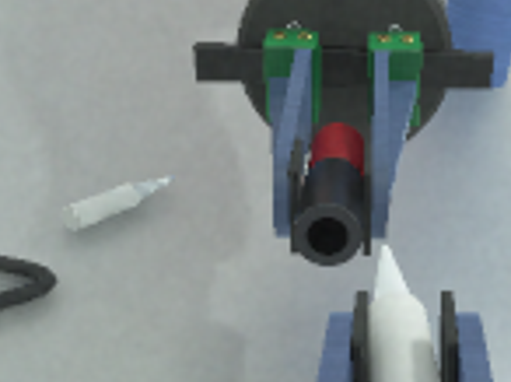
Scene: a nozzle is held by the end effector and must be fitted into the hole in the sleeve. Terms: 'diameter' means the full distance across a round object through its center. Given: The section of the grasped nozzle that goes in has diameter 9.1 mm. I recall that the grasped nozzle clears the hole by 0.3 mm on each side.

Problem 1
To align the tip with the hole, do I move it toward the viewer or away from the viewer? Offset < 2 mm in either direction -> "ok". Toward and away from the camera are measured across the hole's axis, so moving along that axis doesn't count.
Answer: ok
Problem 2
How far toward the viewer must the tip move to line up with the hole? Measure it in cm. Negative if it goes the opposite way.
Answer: +0.05
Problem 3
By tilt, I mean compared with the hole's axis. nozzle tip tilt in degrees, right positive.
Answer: -3
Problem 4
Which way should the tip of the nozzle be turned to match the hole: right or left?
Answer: Right
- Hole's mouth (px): (327, 236)
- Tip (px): (384, 248)
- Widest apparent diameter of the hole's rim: 42 px
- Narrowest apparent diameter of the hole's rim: 38 px
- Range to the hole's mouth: 19.6 cm
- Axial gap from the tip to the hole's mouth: 0.39 cm
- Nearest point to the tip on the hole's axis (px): (326, 243)
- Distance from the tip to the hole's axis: 1.32 cm
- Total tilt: 3°
